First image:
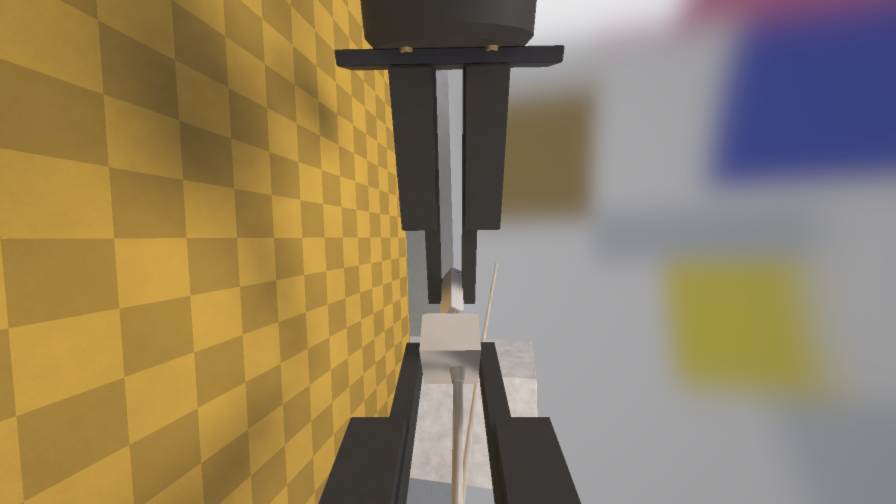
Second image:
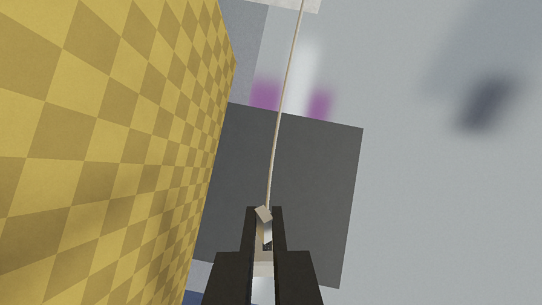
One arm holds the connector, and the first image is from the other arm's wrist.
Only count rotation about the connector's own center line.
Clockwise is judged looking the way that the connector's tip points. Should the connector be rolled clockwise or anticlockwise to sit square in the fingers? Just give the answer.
clockwise

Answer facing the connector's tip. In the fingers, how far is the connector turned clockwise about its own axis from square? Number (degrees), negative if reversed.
30

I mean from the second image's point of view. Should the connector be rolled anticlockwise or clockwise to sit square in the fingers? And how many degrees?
clockwise, 30 deg

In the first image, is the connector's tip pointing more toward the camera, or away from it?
toward

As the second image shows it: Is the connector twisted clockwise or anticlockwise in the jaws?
anticlockwise
